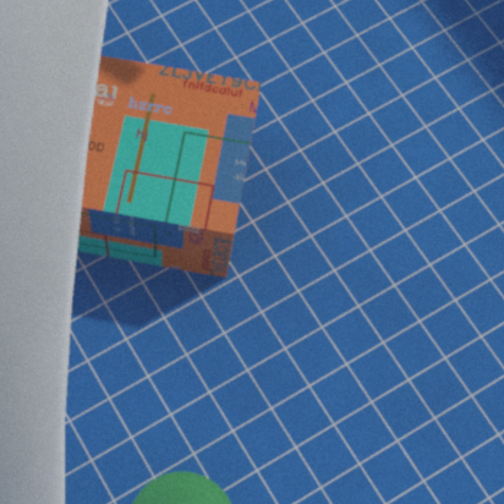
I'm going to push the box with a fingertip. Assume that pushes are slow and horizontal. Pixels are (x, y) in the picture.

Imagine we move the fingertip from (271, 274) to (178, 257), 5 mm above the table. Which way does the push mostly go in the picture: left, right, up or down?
left

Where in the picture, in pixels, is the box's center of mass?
(157, 167)

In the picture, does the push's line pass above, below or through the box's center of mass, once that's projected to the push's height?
Below it

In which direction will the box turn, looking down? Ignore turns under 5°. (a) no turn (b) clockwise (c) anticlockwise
b
